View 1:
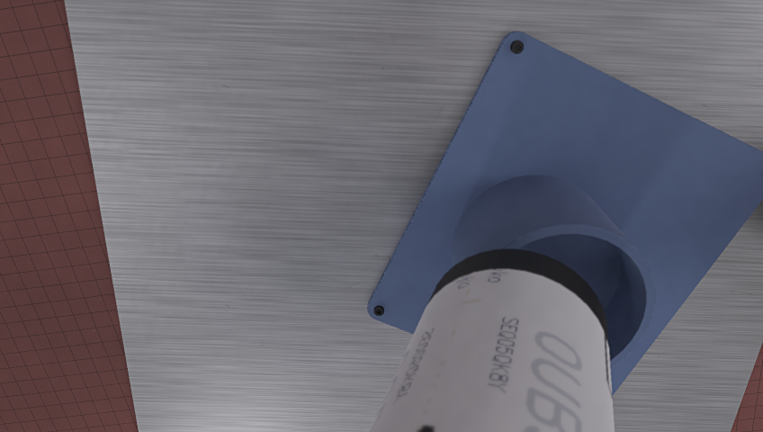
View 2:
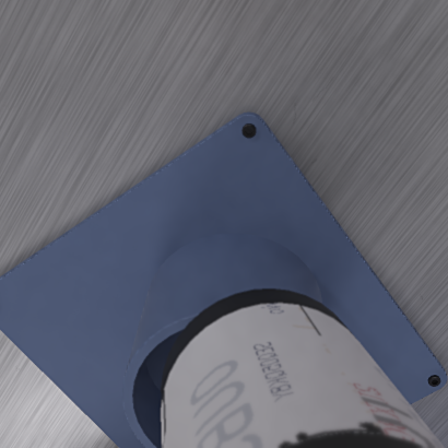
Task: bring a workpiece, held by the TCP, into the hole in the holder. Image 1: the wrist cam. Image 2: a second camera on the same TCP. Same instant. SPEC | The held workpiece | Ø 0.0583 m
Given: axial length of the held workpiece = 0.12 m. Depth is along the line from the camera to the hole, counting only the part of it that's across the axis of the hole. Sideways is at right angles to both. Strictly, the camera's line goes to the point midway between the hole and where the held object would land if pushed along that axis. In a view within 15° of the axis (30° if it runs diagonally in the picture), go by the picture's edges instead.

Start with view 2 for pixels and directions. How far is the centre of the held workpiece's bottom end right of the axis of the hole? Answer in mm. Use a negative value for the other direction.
+10

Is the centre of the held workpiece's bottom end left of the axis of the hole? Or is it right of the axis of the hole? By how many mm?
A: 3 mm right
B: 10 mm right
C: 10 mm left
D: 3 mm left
B

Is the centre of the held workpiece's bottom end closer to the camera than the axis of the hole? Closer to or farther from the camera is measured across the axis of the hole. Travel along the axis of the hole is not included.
Yes

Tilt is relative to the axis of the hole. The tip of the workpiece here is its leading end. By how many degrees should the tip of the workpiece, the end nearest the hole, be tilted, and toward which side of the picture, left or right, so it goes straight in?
8° to the right

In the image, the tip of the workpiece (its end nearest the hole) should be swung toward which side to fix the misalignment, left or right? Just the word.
right

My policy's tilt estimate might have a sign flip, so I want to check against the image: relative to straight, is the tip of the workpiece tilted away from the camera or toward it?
The tip is tilted away from the camera.

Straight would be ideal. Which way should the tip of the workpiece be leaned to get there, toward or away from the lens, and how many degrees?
Toward the lens, 15°
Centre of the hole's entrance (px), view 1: [560, 310]
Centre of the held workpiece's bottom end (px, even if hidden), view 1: [514, 325]
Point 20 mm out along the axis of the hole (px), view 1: [577, 344]
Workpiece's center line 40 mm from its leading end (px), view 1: [499, 403]
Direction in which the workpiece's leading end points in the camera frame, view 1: [0.29, -0.39, 0.87]
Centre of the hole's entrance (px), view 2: [228, 401]
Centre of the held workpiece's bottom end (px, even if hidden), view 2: [262, 384]
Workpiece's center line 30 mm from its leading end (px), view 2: [281, 434]
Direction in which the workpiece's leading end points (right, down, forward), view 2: [-0.15, -0.15, 0.98]
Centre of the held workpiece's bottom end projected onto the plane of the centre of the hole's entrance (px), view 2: [262, 361]
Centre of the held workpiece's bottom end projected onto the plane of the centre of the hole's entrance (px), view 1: [508, 308]
